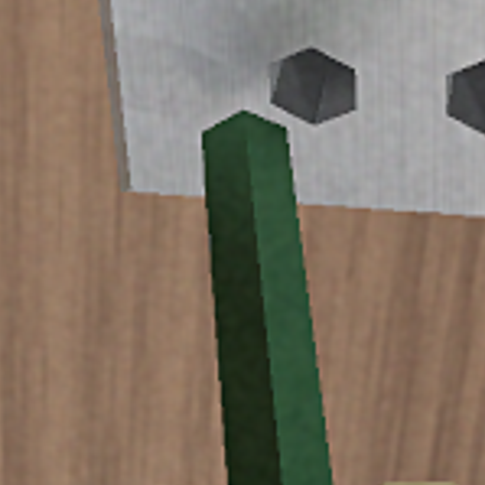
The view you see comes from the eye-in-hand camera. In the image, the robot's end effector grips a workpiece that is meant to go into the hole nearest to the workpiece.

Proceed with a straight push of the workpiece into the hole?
No. Tilt the workpiece's rear end 12° to the left and 7° further from the camera, pivoting on its tip. Shift the workpiece 3 mm to the right and 1 mm nearer to the camera. Then push it straight in.
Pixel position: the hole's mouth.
(312, 86)
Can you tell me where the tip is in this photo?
(244, 146)
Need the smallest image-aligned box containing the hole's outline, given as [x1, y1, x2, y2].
[268, 48, 356, 124]
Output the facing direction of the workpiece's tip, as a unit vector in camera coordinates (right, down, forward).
[-0.08, -0.54, 0.83]
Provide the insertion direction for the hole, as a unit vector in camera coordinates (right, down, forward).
[0.15, -0.59, 0.79]
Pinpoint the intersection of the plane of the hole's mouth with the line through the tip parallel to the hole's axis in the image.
(258, 92)
